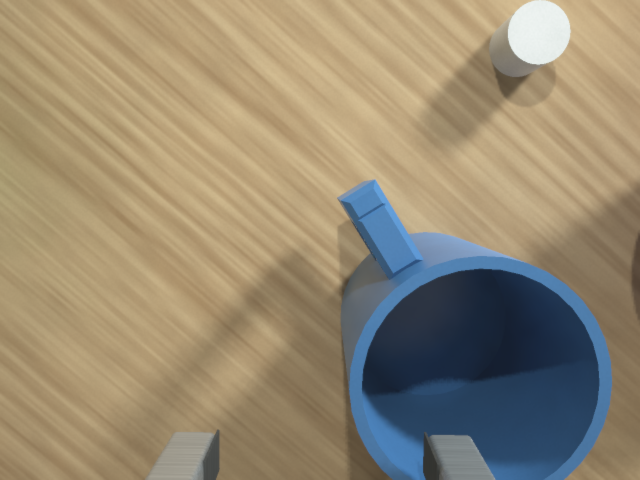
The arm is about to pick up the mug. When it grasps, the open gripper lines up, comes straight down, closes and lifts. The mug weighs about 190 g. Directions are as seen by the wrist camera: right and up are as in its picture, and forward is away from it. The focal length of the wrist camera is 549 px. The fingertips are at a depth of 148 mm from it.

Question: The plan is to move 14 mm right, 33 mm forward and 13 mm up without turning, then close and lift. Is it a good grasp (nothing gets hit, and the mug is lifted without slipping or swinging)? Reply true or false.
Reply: true
